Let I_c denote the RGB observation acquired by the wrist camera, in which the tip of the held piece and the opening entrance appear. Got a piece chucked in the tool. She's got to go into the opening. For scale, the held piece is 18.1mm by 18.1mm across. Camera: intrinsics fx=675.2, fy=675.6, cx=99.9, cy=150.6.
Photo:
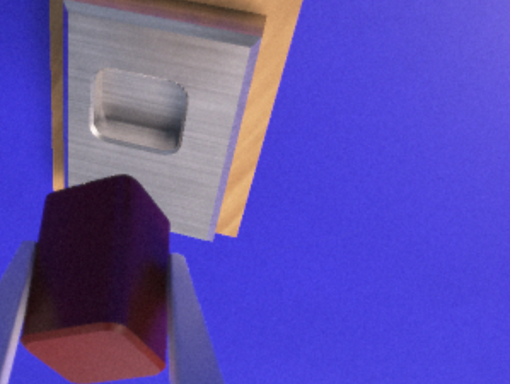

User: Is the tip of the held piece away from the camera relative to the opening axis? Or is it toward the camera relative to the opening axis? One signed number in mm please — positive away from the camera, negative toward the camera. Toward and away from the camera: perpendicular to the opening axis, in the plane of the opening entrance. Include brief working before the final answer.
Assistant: Tip at (108, 208), opening at (136, 113)
Gap along the axis ≈ 28.4 mm
Pushed straight in, it lands at (146, 109)
Its miss has a component of 6.8 px toward the camera
Scale that way ≈ 3.6 px/mm
Offset = 6.8 / 3.6 = 1.9 mm
Answer: -1.9
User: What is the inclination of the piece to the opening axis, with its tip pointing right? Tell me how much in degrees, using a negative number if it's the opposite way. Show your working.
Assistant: Tip at (108, 208)
20 mm back along its center line: (98, 311)
If it were straight, that would be at (73, 300)
The difference has a component of 27.2 px right
At about 6.35 px/mm, that's 27.2 / 6.35 = 4.3 mm
Its rear end leans asin(4.3 / 20) = 12° that way, so its tip points left
Answer: -12
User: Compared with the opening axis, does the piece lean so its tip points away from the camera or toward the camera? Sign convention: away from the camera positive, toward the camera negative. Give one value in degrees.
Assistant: -3
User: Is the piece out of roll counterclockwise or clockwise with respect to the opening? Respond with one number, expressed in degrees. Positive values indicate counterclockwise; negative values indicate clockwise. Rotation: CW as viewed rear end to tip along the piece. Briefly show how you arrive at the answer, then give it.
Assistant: Across its tip, its midline runs from (69, 218) to (150, 198)
Matched to the opening, that would run from (62, 204) to (154, 212)
So it's rolled about 30° counterclockwise
Answer: 30
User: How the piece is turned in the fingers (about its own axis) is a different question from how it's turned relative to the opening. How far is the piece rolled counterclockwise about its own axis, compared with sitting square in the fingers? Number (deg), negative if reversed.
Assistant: 31
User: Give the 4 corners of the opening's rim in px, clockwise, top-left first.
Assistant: (94, 67), (187, 87), (176, 155), (92, 136)
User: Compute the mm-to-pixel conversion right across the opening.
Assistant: 4.8
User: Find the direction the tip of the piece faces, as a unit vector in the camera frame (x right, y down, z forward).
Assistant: [0.09, -0.76, 0.64]
